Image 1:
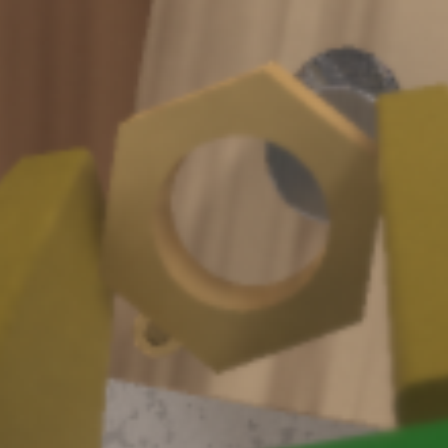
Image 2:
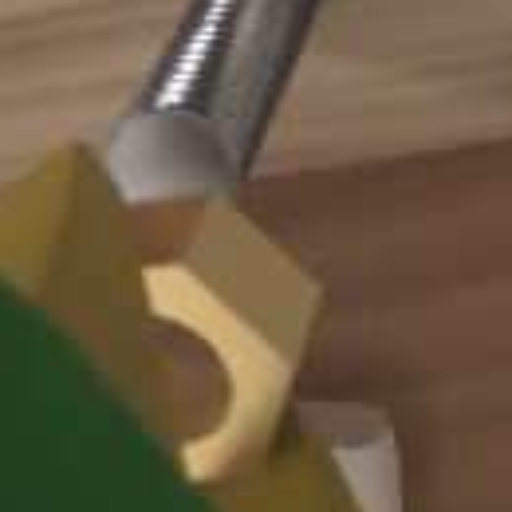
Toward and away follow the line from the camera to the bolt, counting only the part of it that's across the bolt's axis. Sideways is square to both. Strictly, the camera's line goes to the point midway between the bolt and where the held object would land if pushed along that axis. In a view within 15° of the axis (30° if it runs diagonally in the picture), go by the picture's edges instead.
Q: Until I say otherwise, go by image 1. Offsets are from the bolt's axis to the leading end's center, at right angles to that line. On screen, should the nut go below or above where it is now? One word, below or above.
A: above

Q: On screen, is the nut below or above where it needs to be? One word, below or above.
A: below

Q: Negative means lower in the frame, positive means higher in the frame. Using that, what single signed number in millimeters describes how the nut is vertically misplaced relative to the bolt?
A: -1.8 mm

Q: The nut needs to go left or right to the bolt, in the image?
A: Right
